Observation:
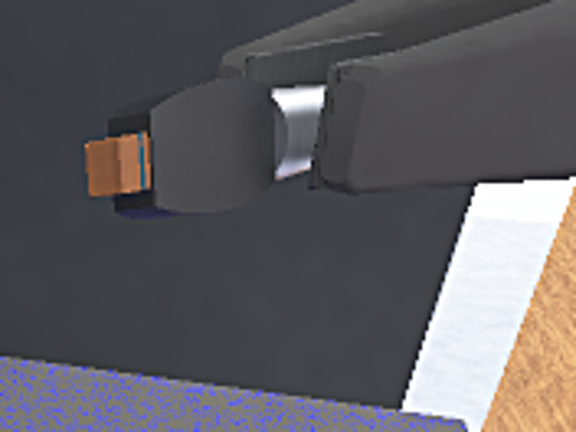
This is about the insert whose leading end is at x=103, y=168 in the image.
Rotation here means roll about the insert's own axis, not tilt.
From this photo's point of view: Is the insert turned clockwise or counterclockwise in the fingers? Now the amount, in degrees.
counterclockwise, 15 degrees

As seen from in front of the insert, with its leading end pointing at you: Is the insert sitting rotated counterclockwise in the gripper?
yes
